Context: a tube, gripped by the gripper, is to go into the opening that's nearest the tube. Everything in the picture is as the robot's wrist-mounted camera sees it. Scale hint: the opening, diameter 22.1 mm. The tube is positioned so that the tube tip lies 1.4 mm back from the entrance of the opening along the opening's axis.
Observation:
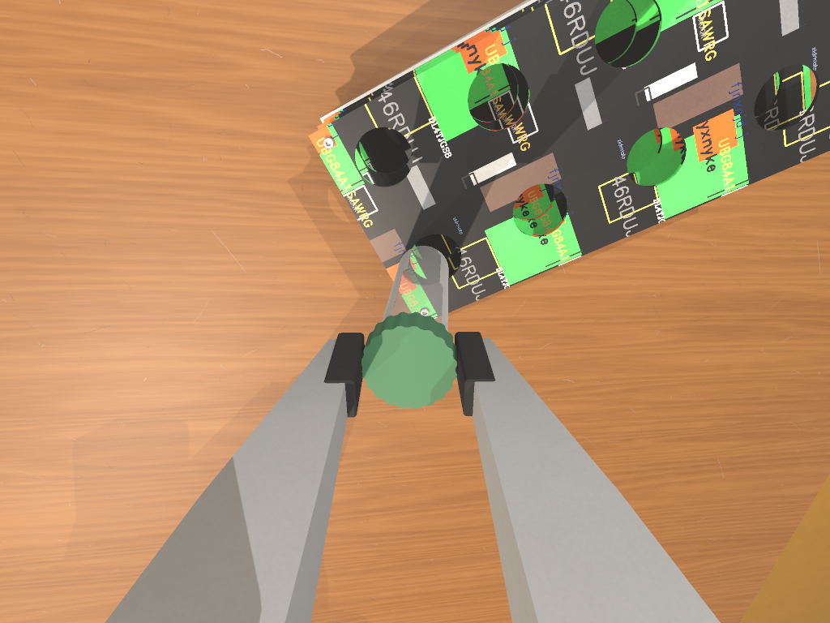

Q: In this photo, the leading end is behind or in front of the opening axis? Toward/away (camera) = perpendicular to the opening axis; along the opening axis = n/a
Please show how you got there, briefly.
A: Leading end at [423, 269], opening at [435, 258]
Gap along the axis ≈ 1.4 mm
Pushed straight in, it lands at [423, 267]
Its miss has a component of 7.7 px away from the viewer
Scale that way ≈ 2.13 px/mm
Offset = 7.7 / 2.13 = 3.6 mm
Final answer: Behind
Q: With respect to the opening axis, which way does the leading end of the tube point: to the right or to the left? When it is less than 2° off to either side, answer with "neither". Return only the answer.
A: Right
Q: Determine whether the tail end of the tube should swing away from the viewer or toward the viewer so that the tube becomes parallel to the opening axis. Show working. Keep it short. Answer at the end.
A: If it were straight, the tube would be seen about 26° from end-on
It's seen about 20° from end-on
Its tail end leans 26 - 20 = 6° toward the viewer, so its leading end points away from the viewer
Final answer: Away
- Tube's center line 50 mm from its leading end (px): [415, 320]
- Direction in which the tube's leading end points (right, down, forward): [0.07, -0.42, 0.90]
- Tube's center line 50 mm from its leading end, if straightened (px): [428, 333]
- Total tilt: 7°
